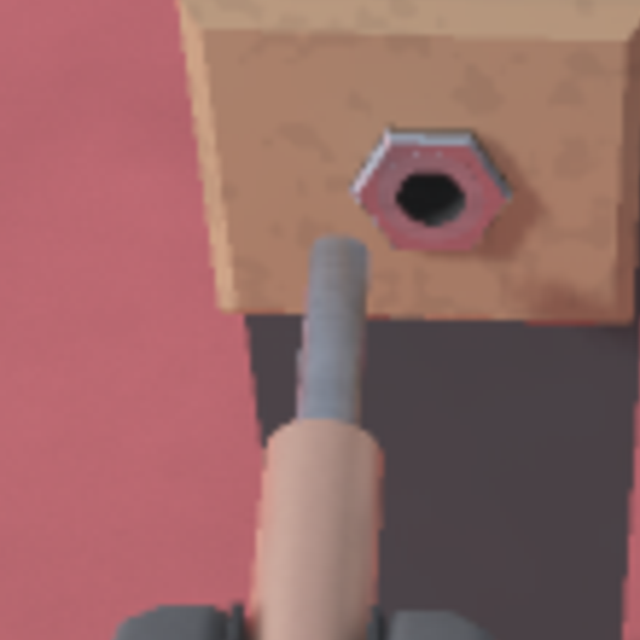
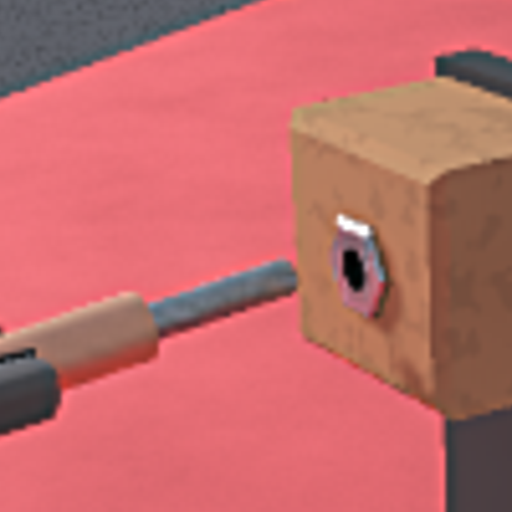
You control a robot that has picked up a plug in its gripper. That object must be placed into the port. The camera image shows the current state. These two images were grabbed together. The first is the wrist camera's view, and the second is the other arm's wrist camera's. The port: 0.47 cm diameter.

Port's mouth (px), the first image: (431, 198)
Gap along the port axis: 4.1 mm
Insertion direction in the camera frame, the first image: [0.01, -0.79, 0.61]
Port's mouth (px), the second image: (353, 269)
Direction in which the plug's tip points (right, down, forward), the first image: [0.00, -0.84, 0.54]
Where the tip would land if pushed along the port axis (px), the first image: (345, 210)
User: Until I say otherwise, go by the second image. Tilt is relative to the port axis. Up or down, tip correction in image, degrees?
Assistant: Down 5°
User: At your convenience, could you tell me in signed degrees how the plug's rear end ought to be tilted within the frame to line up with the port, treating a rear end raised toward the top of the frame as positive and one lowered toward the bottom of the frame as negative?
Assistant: +5°
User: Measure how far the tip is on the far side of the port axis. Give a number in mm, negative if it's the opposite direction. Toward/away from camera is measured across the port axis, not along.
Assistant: 5.9
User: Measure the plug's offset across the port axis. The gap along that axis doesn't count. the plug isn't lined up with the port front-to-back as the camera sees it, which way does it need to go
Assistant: forward, toward the camera
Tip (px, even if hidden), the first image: (340, 250)
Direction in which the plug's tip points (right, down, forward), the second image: [0.86, -0.34, 0.38]
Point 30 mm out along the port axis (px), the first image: (404, 524)
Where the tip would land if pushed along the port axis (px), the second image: (325, 266)
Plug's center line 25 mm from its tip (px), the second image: (81, 346)
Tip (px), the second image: (292, 274)
